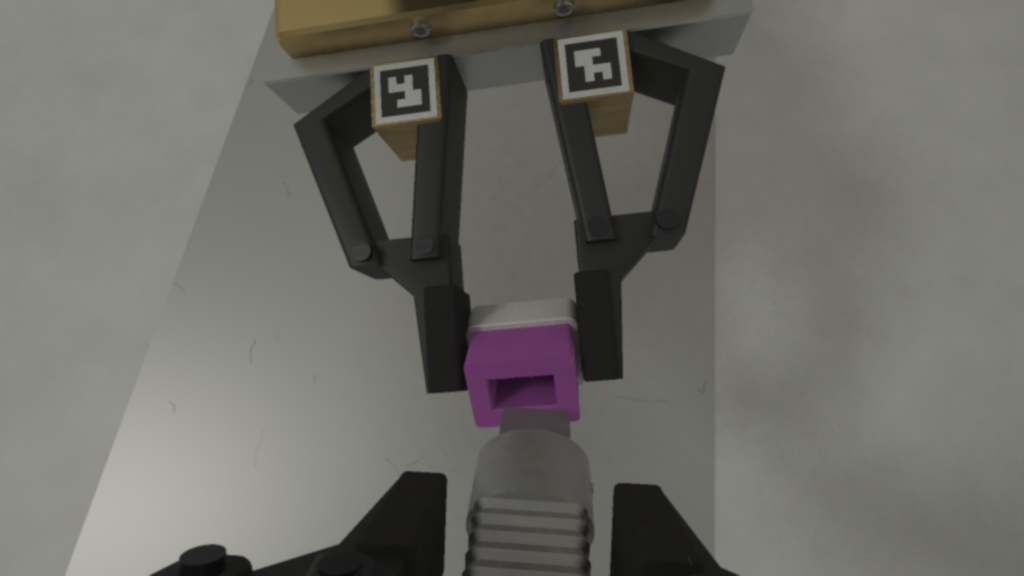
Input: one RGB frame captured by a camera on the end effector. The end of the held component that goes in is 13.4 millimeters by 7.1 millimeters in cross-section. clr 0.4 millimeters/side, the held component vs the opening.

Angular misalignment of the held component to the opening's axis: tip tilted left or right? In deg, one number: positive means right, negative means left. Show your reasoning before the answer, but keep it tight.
Tip at [535, 421]
30 mm back along its center line: [528, 545]
If it were straight, that would be at [531, 547]
The difference has a component of 2.6 px left
At about 6.4 px/mm, that's 2.6 / 6.4 = 0.4 mm
Its tail end leans asin(0.4 / 30) = 1° that way, so its tip points right
Answer: 1
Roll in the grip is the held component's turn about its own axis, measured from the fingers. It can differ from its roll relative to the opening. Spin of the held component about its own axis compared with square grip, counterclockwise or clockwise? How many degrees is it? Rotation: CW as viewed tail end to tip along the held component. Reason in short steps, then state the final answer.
Across its tip, its midline runs from [504, 419] to [567, 423]
Square in the fingers, that would run from [504, 419] to [567, 423]
So it's rolled about 0°
Answer: 0°
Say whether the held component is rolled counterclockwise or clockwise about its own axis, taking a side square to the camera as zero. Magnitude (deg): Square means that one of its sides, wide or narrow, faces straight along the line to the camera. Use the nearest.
counterclockwise, 1°
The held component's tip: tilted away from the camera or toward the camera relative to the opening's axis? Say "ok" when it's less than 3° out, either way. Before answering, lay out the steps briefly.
If it were straight, the held component would be seen about 40° from end-on
It's seen about 39° from end-on
Its tail end leans 40 - 39 = 1° toward the camera, so its tip points away from the camera
Answer: ok
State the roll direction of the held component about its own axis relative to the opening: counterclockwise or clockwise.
clockwise
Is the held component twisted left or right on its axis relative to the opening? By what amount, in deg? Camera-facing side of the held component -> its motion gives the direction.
right, 9°
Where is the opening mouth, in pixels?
[522, 393]
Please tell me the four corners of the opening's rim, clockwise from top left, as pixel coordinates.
[487, 380], [553, 375], [557, 405], [493, 410]
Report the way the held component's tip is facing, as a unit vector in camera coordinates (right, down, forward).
[0.07, -0.43, 0.90]
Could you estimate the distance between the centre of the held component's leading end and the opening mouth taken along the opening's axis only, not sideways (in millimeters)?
8.7 mm
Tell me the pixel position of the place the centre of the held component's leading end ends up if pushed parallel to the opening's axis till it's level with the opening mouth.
[536, 395]
